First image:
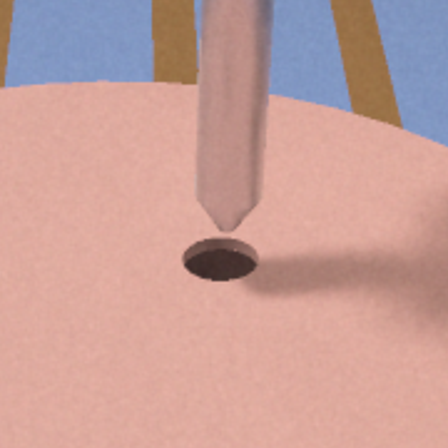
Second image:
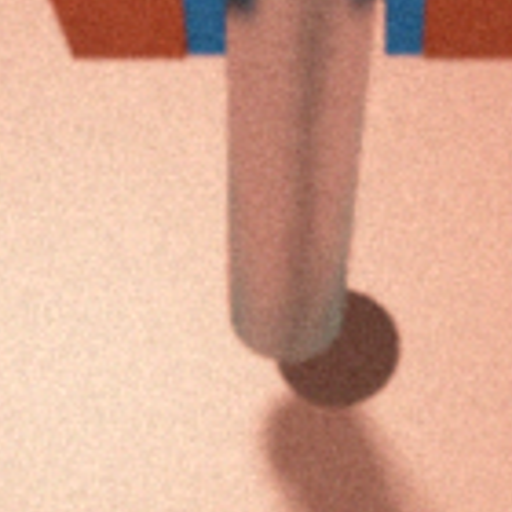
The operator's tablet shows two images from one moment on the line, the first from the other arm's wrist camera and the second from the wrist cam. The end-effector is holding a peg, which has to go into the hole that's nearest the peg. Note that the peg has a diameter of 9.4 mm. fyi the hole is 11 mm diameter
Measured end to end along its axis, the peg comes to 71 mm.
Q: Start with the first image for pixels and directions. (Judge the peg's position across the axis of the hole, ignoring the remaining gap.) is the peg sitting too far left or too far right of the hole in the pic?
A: too far right
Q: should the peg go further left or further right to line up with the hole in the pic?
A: further left
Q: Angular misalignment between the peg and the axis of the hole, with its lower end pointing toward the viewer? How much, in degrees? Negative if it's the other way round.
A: 1
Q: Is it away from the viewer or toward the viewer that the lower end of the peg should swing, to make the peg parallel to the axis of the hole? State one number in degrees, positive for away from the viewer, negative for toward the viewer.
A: 1
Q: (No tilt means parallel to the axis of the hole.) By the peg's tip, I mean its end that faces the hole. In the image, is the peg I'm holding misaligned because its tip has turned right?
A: No
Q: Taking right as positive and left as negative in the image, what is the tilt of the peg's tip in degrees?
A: -2°
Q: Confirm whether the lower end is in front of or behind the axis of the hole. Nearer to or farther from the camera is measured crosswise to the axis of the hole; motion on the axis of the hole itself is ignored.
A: In front
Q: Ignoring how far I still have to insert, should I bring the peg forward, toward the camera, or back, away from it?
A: I should bring it back.
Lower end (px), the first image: (226, 228)
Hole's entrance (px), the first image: (220, 258)
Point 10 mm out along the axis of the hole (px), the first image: (220, 200)
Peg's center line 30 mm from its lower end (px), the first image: (236, 32)
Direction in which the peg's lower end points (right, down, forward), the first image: [-0.06, 0.83, 0.56]
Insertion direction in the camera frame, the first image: [-0.02, 0.82, 0.58]
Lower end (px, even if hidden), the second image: (284, 333)
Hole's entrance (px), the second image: (336, 346)
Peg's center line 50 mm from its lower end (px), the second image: (299, 40)
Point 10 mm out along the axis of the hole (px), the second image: (337, 298)
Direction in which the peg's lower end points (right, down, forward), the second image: [-0.03, 0.52, 0.85]
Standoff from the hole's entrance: 8.6 mm
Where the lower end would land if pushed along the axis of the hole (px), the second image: (286, 373)
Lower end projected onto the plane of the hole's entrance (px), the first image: (226, 278)
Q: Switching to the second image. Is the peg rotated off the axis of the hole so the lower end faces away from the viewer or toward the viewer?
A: Away
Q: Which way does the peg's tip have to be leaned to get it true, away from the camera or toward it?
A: Toward
